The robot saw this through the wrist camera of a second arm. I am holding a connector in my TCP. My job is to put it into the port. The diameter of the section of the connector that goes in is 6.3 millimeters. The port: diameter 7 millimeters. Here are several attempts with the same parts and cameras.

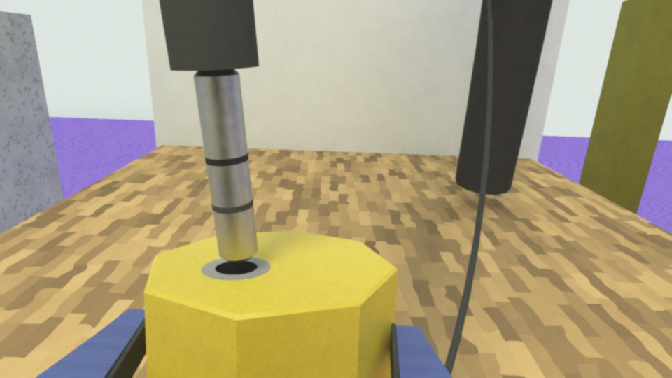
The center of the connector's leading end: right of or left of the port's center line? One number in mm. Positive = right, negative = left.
0.5
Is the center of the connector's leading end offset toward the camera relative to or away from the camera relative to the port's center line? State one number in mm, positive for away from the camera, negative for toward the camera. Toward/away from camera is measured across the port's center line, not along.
-1.1
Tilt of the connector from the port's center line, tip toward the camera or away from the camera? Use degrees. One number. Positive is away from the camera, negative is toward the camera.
10.0
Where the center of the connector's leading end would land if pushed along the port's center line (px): [239, 269]

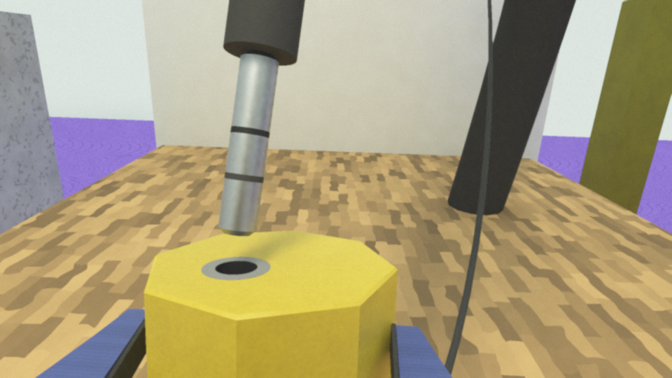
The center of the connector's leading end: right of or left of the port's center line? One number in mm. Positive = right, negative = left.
0.1
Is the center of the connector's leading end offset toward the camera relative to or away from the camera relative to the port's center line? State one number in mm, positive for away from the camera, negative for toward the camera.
0.1
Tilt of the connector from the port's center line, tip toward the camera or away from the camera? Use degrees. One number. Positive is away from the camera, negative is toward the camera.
-5.9
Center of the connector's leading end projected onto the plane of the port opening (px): [237, 267]

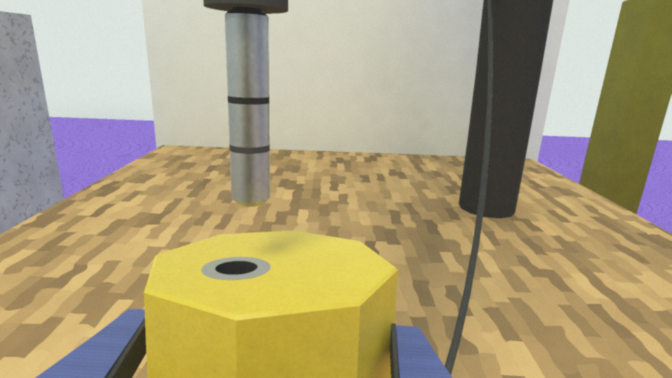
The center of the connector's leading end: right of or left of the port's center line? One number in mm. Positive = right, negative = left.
2.4
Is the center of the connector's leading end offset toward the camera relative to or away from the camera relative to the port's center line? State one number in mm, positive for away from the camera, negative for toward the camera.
0.8
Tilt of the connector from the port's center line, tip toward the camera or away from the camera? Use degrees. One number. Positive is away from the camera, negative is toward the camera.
8.2
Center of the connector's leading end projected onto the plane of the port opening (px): [251, 265]
